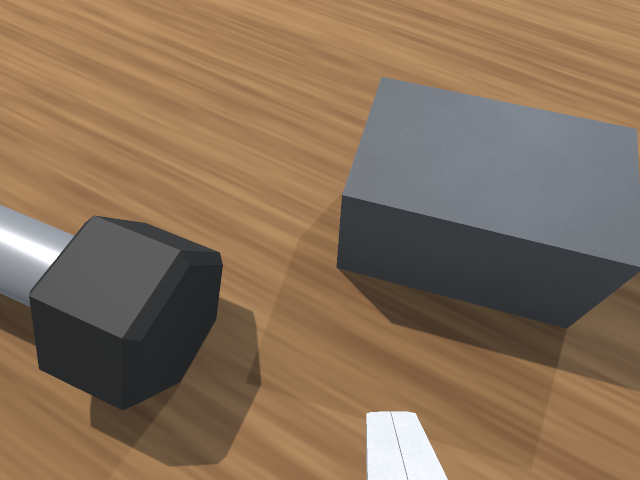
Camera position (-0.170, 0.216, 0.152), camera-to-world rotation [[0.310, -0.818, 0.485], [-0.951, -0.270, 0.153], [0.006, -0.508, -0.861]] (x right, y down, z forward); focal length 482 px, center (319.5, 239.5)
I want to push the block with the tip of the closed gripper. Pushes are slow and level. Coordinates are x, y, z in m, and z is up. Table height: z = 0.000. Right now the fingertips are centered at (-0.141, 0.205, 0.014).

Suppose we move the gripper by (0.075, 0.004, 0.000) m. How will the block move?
It slides, and turns clockwise by about 20° (seen from above).

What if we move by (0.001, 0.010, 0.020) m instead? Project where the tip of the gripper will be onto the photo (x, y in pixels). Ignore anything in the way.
(361, 385)
